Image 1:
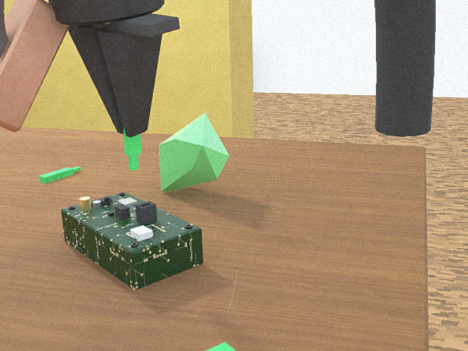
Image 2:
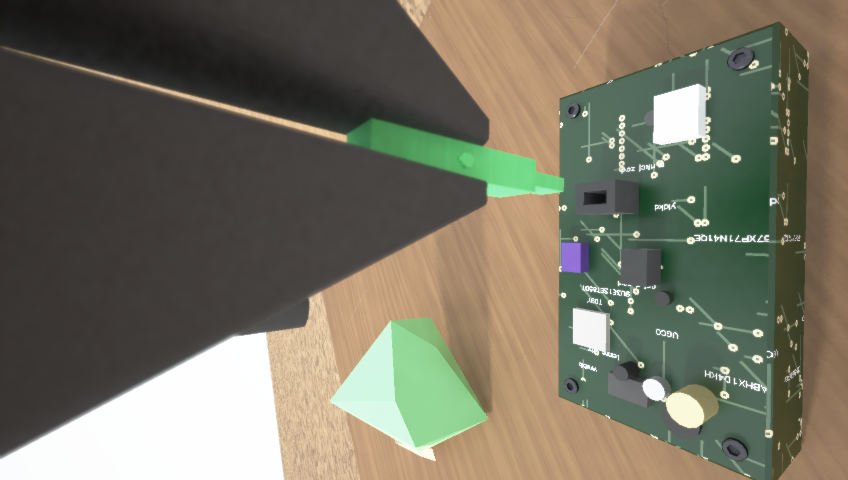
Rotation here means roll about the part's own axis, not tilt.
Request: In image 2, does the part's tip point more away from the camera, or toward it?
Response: Away

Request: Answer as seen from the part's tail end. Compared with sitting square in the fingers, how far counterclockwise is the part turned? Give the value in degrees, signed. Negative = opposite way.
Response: 0

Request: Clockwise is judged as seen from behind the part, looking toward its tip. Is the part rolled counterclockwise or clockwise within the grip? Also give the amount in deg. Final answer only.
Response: 0 deg
